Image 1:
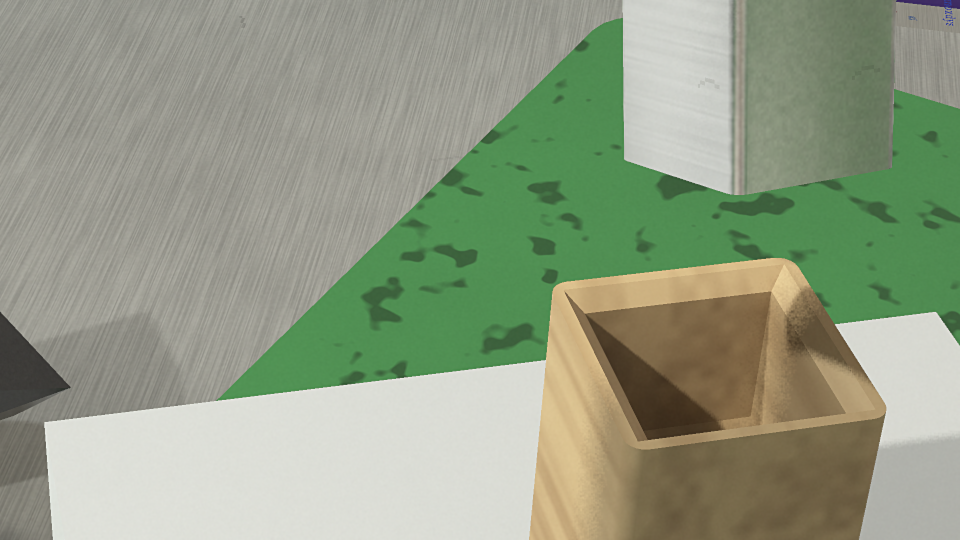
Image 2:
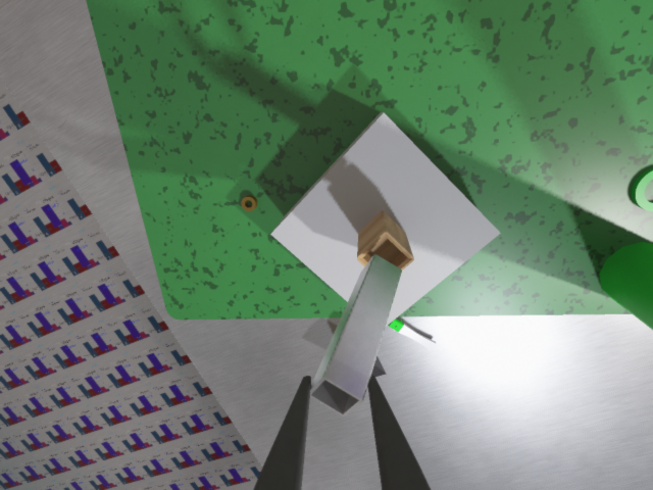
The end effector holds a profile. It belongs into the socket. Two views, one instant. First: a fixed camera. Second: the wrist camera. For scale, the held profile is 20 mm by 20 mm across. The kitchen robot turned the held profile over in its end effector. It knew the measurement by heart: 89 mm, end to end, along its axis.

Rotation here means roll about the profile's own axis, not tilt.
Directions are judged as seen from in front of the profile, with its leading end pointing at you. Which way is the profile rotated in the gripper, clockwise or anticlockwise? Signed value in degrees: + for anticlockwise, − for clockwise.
26.3
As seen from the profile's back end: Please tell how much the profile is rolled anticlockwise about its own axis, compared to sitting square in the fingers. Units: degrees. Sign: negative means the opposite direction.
-26.3
